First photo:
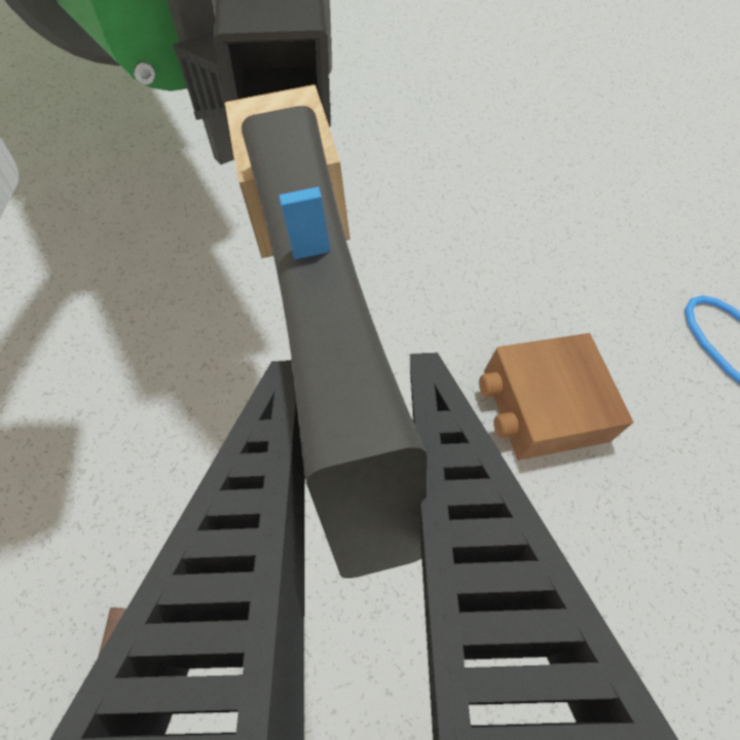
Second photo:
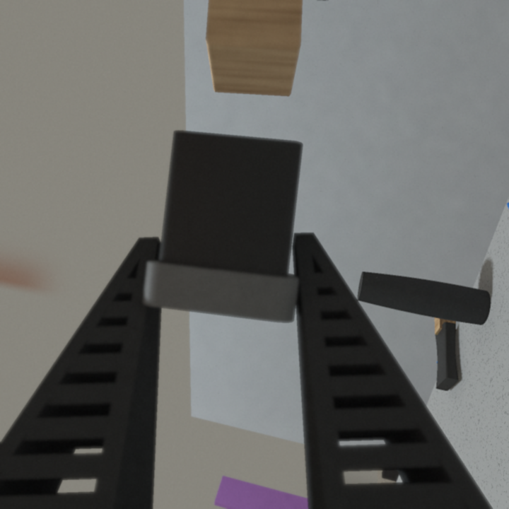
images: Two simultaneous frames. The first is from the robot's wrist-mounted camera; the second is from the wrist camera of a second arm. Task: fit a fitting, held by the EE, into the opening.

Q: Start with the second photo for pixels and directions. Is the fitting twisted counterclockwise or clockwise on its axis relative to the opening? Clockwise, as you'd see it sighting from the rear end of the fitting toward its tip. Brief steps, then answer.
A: Across its tip, its midline runs from [211, 70] to [293, 75]
Matched to the opening, that would run from [212, 72] to [293, 73]
So it's rolled about 5° counterclockwise
=> Counterclockwise

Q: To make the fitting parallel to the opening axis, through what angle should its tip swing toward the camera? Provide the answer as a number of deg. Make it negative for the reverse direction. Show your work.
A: Tip at [252, 73]
10 mm back along its center line: [255, 16]
If it were straight, that would be at [259, 11]
The difference has a component of 4.8 px away from the camera
At about 3.59 px/mm, that's 4.8 / 3.59 = 1.3 mm
Its rear end leans asin(1.3 / 10) = 7° that way, so its tip points toward the camera
=> -7

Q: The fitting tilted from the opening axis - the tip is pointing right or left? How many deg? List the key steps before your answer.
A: Tip at [252, 73]
10 mm back along its center line: [255, 16]
If it were straight, that would be at [259, 11]
The difference has a component of 3.3 px left
At about 6.16 px/mm, that's 3.3 / 6.16 = 0.5 mm
Its rear end leans asin(0.5 / 10) = 3° that way, so its tip points right
=> Right, 3°

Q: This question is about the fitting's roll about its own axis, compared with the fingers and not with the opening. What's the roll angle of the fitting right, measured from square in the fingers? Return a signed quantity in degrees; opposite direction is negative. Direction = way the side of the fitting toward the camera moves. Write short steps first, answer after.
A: Across its tip, its midline runs from [211, 70] to [293, 75]
Square in the fingers, that would run from [211, 71] to [293, 75]
So it's rolled about 1° right
=> 1
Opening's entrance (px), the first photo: [276, 85]
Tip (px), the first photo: [278, 132]
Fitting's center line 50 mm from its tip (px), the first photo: [339, 375]
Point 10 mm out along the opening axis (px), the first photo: [277, 121]
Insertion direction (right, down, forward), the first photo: [-0.10, -0.84, 0.54]
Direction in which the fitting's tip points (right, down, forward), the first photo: [-0.23, -0.78, 0.58]
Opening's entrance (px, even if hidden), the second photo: [243, 152]
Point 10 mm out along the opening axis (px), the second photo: [250, 91]
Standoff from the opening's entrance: 12.9 mm
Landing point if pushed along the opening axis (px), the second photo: [243, 152]
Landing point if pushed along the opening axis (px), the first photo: [277, 85]

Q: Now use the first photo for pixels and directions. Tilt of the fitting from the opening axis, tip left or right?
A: Left
